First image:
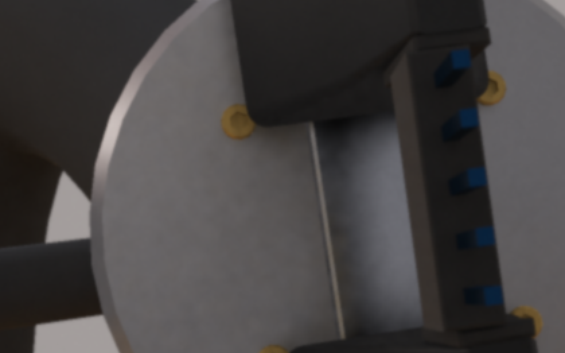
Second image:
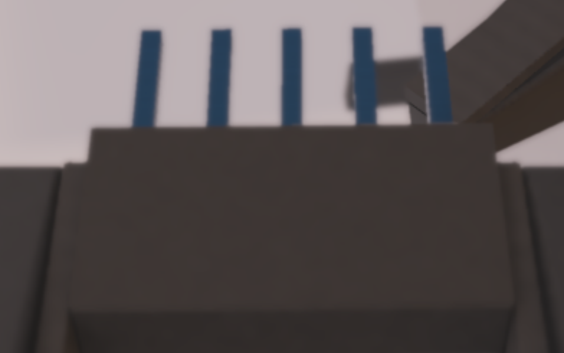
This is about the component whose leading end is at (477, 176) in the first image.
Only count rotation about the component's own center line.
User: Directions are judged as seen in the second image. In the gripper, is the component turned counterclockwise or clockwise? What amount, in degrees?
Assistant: counterclockwise, 1°
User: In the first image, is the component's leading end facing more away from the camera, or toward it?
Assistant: toward
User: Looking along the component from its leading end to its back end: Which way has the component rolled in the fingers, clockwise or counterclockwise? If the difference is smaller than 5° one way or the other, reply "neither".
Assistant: neither
